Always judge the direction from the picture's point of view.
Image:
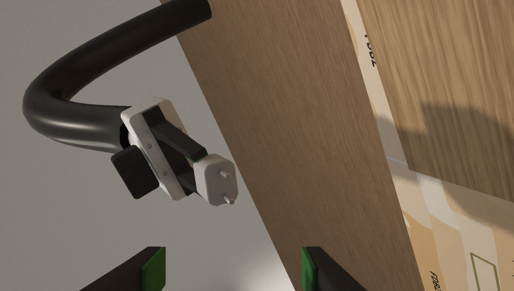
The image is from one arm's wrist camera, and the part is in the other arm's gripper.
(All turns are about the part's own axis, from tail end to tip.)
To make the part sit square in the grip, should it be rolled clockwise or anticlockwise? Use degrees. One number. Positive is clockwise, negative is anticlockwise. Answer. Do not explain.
-18

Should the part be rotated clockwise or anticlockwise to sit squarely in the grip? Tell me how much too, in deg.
Anticlockwise, 18°
